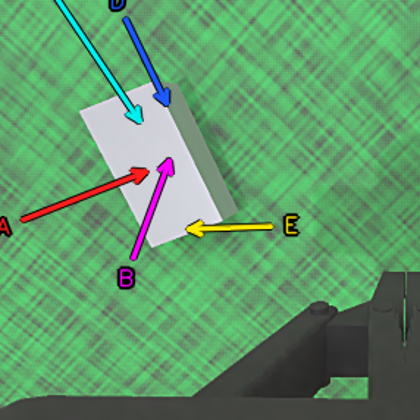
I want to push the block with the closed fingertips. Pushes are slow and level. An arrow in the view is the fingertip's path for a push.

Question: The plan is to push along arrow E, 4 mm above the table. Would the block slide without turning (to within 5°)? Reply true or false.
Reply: false
